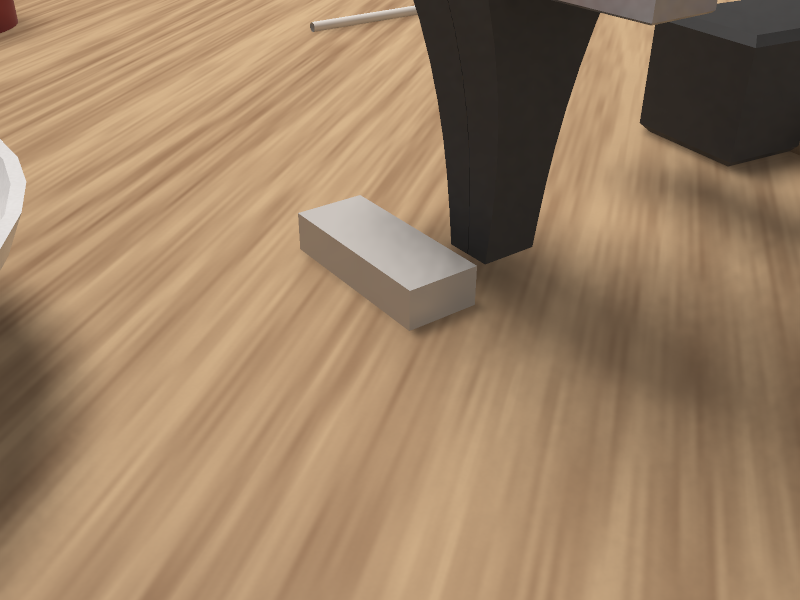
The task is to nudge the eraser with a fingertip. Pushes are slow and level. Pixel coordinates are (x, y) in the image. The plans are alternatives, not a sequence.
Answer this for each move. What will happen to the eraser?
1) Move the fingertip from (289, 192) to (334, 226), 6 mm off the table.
It slides along with almost no turn.
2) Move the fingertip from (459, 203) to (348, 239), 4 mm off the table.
It slides, and turns counterclockwise by about 35° (seen from above).
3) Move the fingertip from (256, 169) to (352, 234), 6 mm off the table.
It slides along with almost no turn.
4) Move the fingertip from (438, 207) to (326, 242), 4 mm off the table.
It slides, and turns counterclockwise by about 45° (seen from above).
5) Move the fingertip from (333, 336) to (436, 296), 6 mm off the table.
It slides, and turns counterclockwise by about 30° (seen from above).
